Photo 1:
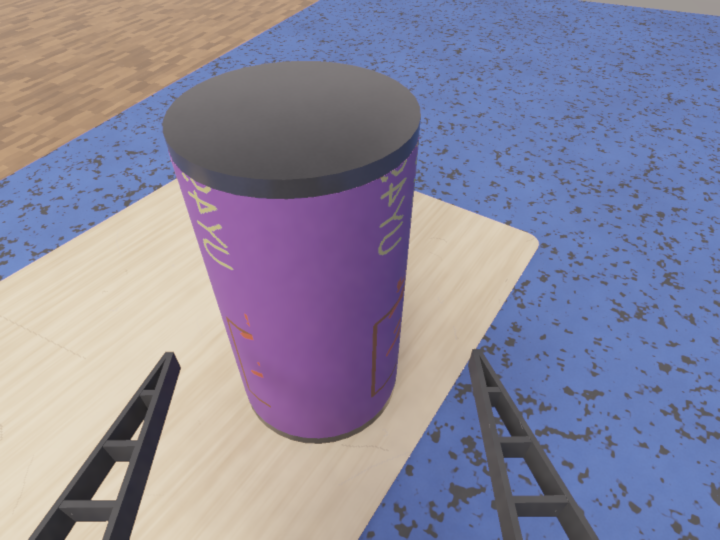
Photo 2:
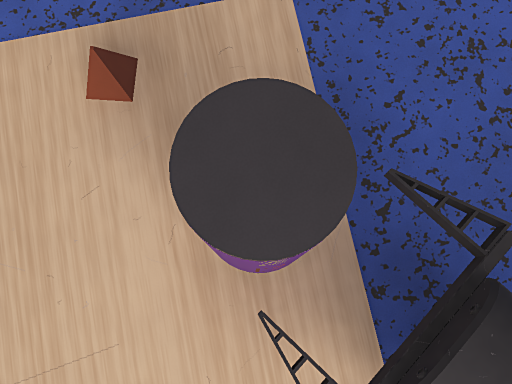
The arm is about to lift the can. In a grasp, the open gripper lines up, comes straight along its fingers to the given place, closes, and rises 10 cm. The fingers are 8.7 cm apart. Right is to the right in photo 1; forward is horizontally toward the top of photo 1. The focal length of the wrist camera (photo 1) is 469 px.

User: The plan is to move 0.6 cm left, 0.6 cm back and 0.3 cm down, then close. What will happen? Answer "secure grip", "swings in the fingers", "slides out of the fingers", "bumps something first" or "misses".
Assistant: misses

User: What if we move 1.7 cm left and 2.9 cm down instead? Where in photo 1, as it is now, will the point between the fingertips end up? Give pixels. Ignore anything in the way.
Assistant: (279, 407)

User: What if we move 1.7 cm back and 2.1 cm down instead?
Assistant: (324, 444)

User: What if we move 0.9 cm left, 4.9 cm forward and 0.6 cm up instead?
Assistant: (304, 235)

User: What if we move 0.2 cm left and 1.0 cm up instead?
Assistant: (314, 338)

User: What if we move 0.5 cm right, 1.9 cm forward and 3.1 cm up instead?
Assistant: (340, 237)

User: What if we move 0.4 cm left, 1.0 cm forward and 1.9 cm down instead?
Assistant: (316, 364)

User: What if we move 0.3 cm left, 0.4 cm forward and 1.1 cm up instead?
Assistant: (312, 325)
